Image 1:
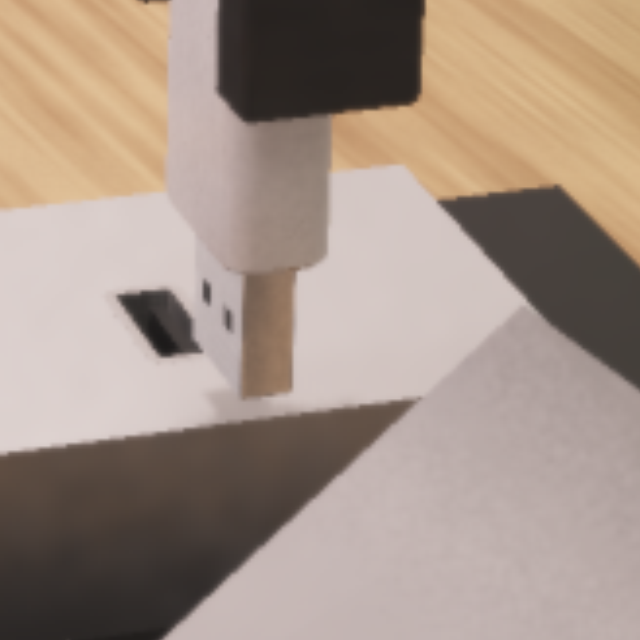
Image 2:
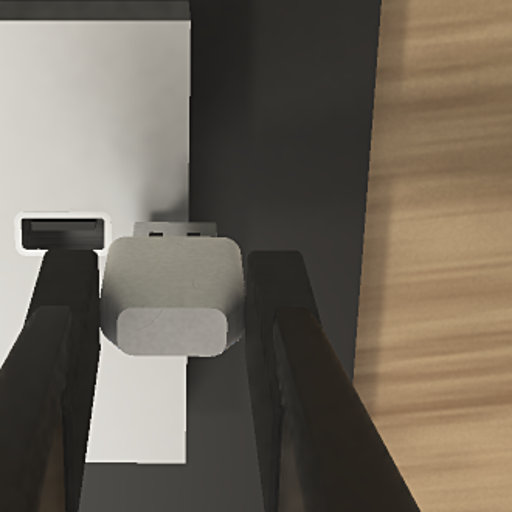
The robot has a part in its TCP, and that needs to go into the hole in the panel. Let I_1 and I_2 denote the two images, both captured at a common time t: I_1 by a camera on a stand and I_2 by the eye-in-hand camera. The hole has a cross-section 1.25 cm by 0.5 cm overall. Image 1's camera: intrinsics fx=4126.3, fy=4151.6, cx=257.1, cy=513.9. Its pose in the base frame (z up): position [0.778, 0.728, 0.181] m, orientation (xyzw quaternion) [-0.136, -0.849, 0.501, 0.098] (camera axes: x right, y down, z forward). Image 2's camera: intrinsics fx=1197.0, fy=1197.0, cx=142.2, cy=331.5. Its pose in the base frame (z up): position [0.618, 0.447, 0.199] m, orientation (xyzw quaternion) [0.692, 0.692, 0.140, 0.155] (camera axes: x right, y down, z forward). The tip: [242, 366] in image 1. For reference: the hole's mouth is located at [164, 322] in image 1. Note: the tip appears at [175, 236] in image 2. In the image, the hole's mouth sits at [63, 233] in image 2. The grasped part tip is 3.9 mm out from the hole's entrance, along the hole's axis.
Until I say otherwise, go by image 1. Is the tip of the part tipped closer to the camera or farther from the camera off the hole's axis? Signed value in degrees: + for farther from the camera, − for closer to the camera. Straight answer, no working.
-0.8

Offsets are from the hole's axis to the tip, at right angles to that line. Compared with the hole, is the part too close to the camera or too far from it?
Too close

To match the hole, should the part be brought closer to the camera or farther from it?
Farther

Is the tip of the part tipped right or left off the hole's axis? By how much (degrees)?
0.3° right
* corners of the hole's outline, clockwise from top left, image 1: [113, 295], [169, 288], [216, 351], [159, 358]
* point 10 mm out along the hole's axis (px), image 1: [166, 214]
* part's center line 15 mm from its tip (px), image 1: [246, 194]
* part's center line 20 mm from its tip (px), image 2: [173, 287]
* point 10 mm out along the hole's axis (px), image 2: [57, 257]
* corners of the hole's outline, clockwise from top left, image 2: [20, 217], [104, 217], [105, 249], [22, 249]
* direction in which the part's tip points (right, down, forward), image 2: [0.04, -0.41, 0.91]
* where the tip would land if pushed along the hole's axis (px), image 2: [174, 227]
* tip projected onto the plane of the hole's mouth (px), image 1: [240, 409]
